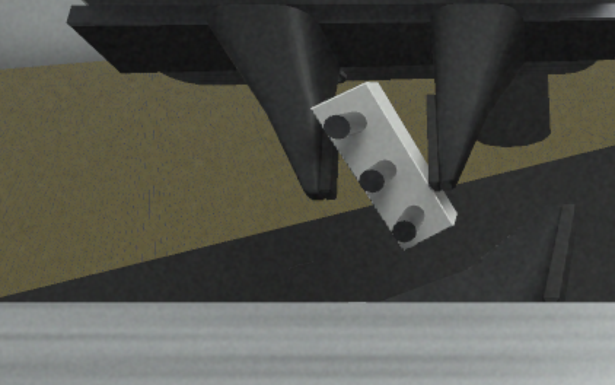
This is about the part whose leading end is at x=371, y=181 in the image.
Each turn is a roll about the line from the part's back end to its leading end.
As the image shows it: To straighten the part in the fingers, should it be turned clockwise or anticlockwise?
clockwise
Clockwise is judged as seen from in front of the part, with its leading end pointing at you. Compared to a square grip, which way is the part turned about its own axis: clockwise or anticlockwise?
anticlockwise
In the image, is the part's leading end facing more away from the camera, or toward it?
toward
